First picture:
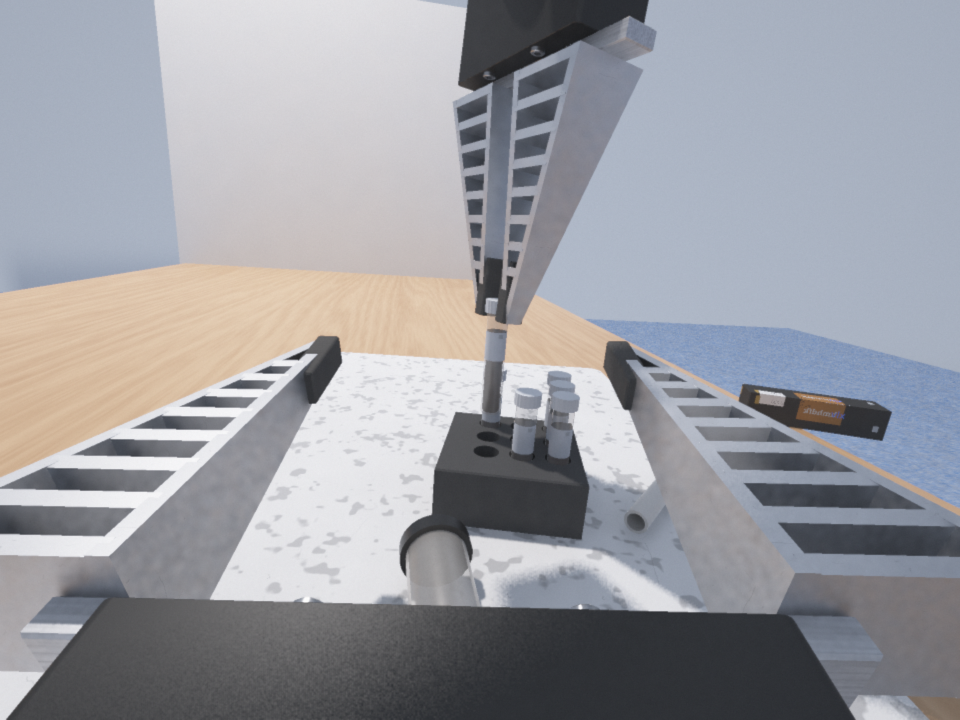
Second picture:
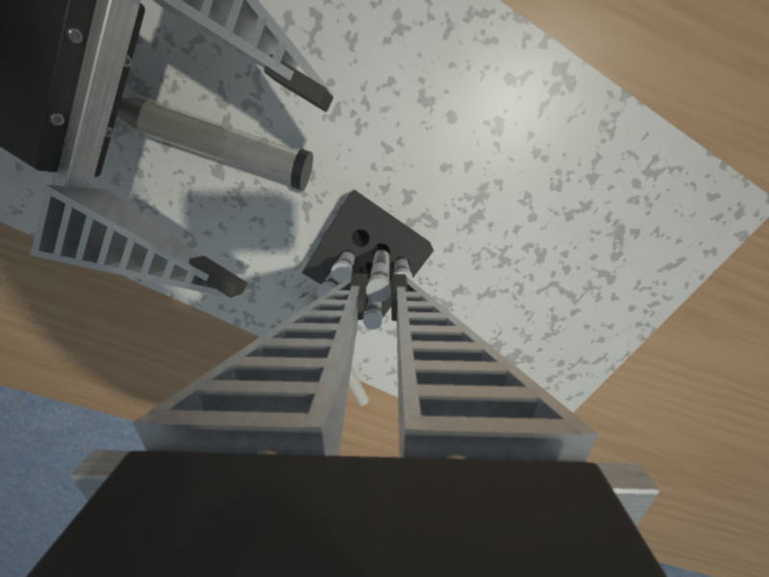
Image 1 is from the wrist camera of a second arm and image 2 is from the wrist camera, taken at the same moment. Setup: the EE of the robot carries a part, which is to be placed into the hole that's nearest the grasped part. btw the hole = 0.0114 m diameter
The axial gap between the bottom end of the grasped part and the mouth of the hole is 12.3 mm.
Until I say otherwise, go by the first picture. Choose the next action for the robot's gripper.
It's lined up and straight, so slide it straight in.
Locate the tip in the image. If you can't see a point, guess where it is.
(490, 411)
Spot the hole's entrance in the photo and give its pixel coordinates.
(488, 436)
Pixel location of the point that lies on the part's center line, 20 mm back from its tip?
(493, 370)
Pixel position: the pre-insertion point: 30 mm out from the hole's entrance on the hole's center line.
(493, 375)
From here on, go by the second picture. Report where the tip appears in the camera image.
(381, 257)
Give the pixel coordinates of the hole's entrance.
(381, 251)
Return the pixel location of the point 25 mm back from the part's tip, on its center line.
(380, 270)
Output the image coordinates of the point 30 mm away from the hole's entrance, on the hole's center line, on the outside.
(379, 266)
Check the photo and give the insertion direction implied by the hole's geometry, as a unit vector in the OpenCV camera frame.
[0.02, -0.38, 0.93]
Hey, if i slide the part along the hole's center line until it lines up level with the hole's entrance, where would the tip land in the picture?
(382, 251)
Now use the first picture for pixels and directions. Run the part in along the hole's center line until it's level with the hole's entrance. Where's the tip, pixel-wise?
(487, 436)
